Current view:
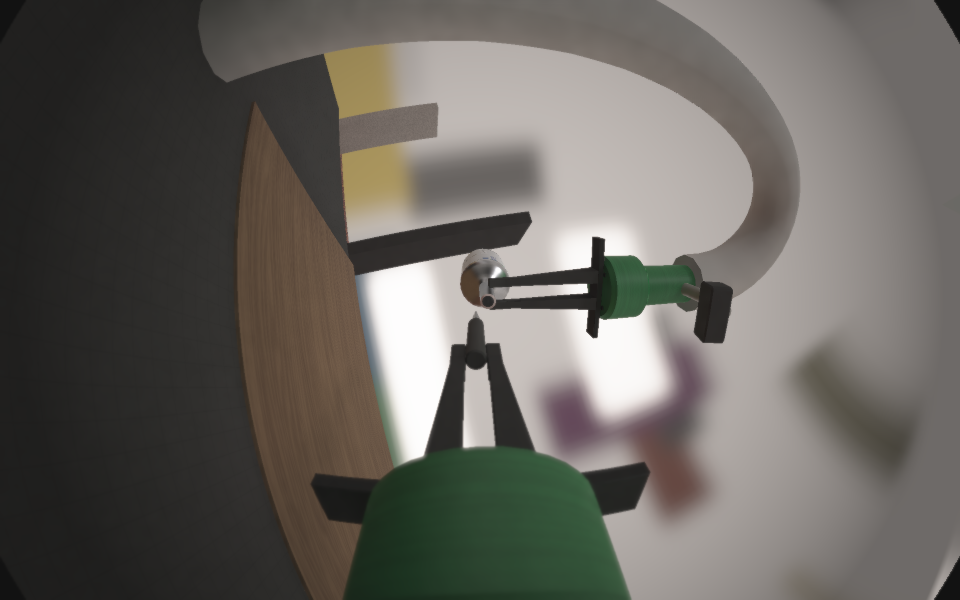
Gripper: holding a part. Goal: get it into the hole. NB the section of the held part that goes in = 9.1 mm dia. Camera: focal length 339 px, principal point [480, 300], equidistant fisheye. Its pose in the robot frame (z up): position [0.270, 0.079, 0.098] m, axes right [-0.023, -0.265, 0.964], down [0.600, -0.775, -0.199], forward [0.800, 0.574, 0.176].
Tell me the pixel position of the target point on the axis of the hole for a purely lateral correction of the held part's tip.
[489, 307]

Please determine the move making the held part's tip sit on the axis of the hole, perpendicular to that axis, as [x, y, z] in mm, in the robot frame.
[-3.6, -0.3, 11.3]

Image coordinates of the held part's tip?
[475, 312]

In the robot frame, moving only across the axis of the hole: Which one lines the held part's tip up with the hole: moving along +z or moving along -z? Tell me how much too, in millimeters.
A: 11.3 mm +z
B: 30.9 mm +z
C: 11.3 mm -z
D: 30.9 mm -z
A

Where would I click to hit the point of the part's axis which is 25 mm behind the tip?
[475, 319]

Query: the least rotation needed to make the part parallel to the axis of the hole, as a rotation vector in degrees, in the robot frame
[-1, -1, 7]

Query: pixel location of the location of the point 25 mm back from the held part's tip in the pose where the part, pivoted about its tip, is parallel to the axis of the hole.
[476, 323]

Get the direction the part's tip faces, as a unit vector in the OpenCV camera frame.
[-0.01, -0.19, 0.98]

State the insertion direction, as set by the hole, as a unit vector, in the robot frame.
[0.58, 0.79, 0.20]

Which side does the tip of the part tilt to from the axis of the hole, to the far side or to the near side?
far side

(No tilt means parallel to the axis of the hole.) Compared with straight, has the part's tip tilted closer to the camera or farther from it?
Farther from the camera.

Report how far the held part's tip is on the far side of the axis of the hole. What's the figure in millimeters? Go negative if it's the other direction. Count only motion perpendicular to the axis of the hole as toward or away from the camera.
3.3

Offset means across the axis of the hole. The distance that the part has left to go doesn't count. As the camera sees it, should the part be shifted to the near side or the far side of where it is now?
the near side

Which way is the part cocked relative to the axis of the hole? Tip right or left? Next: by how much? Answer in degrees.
0°

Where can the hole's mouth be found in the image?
[488, 301]

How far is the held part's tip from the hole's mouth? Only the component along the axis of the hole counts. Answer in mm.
Can't tell exactly from this far: probably 0 to 26 mm. A closer look would settle it.

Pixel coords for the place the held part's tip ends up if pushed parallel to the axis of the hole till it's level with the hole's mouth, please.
[475, 306]
